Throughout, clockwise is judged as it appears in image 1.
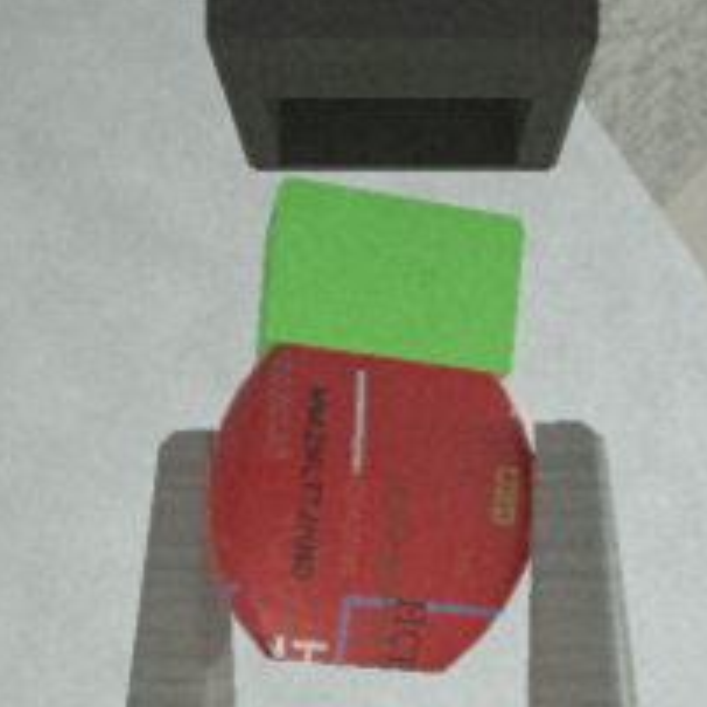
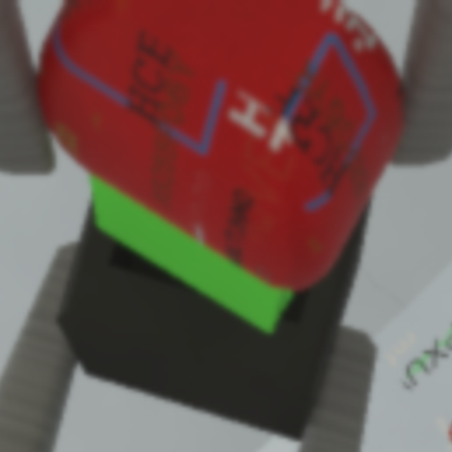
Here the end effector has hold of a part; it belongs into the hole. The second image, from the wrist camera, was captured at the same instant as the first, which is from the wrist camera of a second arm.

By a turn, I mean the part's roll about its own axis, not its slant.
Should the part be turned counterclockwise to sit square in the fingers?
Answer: Yes
